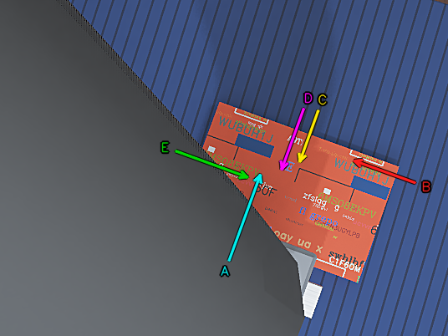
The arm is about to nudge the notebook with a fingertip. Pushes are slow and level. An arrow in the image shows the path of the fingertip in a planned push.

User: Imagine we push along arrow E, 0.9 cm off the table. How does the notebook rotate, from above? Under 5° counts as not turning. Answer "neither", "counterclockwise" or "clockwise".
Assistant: neither
